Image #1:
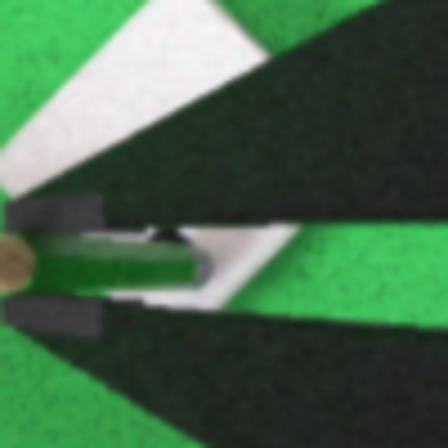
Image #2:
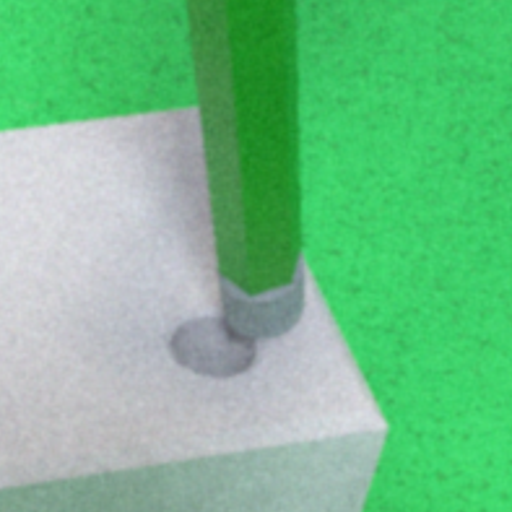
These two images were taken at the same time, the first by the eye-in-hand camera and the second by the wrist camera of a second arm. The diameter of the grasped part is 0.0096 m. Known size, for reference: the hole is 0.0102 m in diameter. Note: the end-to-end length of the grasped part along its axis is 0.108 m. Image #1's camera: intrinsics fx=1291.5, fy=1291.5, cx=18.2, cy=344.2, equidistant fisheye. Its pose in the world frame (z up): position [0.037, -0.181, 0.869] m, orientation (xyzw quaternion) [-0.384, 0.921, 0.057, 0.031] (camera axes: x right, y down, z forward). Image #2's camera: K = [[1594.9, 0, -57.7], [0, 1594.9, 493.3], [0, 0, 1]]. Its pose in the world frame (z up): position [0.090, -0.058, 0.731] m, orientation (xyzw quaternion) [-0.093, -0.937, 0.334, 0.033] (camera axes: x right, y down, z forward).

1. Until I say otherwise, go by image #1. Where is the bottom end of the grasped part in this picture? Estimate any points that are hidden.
[193, 267]
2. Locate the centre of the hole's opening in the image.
[169, 251]
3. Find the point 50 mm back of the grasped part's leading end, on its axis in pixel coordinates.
[102, 265]
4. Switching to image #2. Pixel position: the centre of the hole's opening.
[214, 341]
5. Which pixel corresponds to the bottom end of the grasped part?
[263, 307]
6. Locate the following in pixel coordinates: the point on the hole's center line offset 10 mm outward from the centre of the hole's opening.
[226, 278]
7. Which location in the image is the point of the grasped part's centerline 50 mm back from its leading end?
[244, 33]
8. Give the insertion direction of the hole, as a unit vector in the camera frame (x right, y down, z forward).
[0.00, 0.63, 0.78]
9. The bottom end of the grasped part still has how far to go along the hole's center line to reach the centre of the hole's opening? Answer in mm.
3.4 mm
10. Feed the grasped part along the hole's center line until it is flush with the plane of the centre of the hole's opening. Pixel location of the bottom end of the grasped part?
[258, 327]
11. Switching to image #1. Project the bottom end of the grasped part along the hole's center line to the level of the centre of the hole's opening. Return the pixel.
[192, 267]
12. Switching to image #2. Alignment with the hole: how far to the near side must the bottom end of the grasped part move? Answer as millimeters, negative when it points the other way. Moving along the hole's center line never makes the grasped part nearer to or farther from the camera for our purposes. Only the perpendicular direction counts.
3.5
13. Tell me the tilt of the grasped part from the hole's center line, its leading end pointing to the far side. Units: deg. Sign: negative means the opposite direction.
19
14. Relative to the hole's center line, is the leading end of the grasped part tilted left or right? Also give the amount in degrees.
right, 8 deg
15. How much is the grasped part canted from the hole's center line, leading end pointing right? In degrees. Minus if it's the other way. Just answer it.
8
